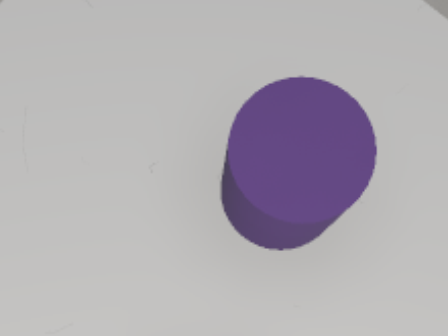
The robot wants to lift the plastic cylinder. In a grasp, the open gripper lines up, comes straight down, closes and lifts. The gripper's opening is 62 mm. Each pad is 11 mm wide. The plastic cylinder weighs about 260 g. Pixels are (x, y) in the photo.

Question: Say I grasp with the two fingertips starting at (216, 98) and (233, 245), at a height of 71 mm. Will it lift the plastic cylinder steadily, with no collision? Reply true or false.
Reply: false
